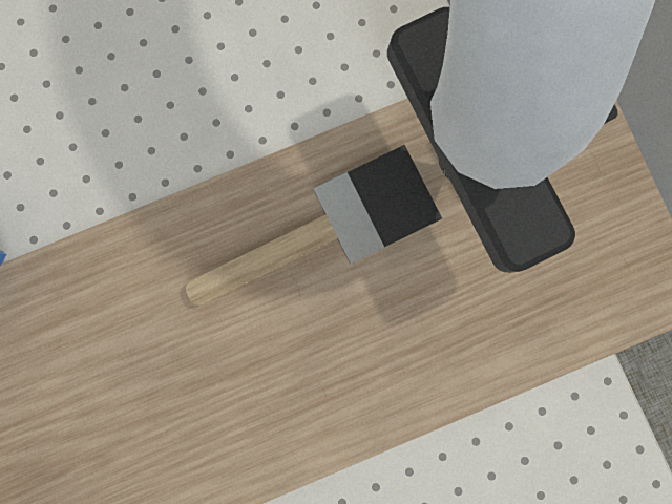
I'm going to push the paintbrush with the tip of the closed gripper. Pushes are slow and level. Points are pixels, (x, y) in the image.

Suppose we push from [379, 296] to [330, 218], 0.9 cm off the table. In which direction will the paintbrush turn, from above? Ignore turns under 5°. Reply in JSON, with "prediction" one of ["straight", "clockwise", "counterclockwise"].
{"prediction": "straight"}
